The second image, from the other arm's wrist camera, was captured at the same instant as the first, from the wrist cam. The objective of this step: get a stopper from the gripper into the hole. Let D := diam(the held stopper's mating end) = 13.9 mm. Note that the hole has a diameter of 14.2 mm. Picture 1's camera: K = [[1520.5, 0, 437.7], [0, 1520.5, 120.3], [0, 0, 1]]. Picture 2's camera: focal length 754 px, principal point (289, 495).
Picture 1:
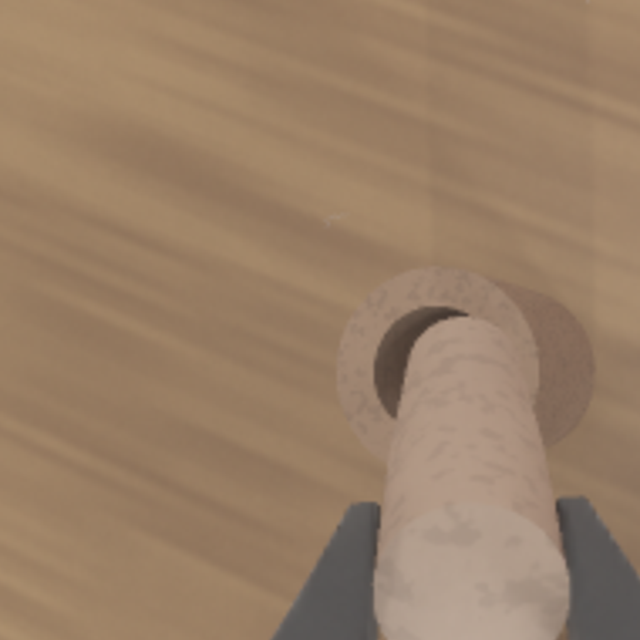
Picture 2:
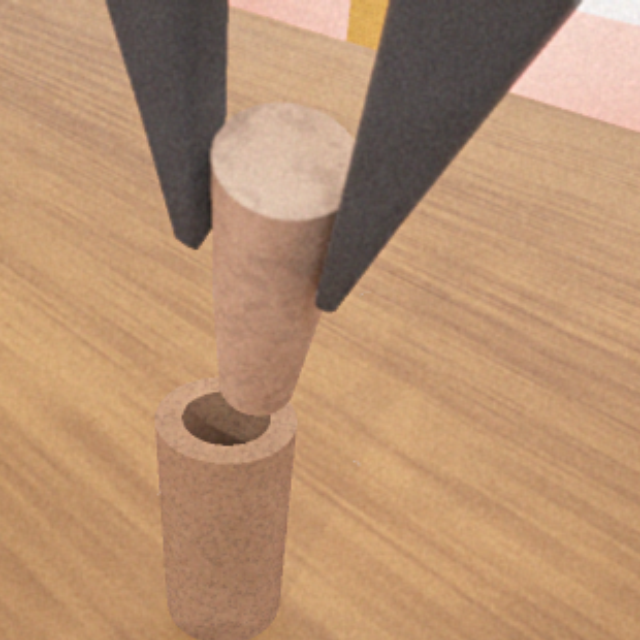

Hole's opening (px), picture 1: (436, 371)
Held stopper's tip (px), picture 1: (463, 369)
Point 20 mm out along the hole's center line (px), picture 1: (387, 371)
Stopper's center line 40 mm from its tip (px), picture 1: (470, 569)
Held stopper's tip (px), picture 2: (257, 381)
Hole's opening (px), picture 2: (226, 417)
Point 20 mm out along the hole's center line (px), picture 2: (228, 305)
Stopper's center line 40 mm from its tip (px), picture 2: (283, 186)
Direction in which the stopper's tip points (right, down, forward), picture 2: [-0.11, 0.36, 0.93]
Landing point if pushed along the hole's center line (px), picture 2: (255, 425)
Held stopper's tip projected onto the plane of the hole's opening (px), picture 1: (480, 369)

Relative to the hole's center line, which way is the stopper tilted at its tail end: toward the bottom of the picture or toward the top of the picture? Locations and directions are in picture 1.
Down

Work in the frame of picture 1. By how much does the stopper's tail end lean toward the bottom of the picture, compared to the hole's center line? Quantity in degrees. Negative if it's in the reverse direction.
22

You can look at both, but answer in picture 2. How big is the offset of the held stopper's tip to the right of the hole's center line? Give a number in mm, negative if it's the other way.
5

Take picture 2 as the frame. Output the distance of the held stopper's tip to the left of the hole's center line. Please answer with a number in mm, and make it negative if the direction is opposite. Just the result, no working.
-5

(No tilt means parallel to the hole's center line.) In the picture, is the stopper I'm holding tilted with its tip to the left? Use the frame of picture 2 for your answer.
Yes

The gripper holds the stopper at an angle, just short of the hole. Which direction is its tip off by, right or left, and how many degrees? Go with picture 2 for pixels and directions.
Left, 2 degrees
